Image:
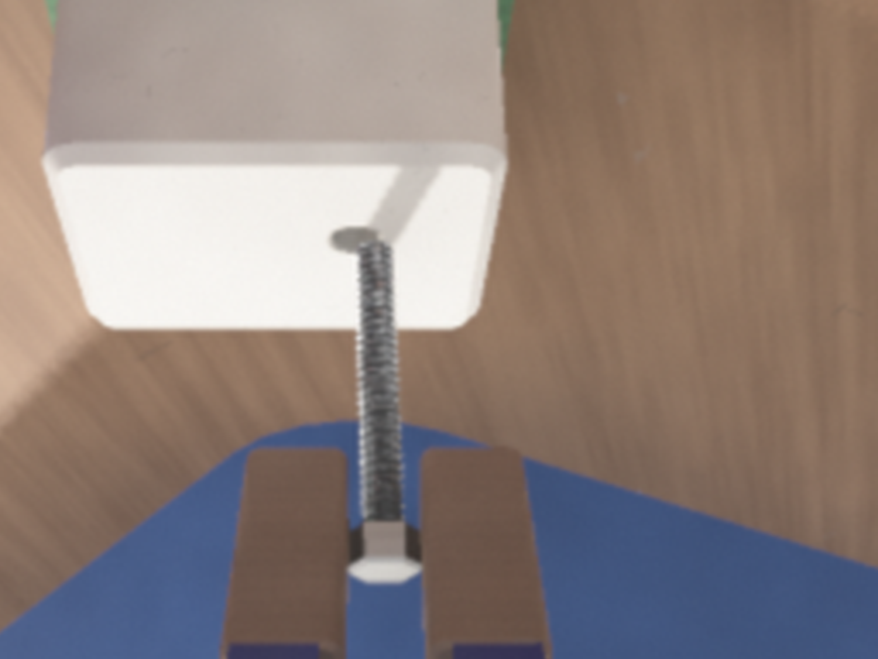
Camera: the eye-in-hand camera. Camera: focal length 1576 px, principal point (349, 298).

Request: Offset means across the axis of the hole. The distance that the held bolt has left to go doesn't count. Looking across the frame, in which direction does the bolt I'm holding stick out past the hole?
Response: To the right.
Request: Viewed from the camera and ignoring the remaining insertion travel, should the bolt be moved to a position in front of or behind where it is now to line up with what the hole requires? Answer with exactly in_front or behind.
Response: in_front
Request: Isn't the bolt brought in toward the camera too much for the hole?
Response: No
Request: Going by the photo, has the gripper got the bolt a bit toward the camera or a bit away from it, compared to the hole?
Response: A bit away from the camera, 1.4 mm.
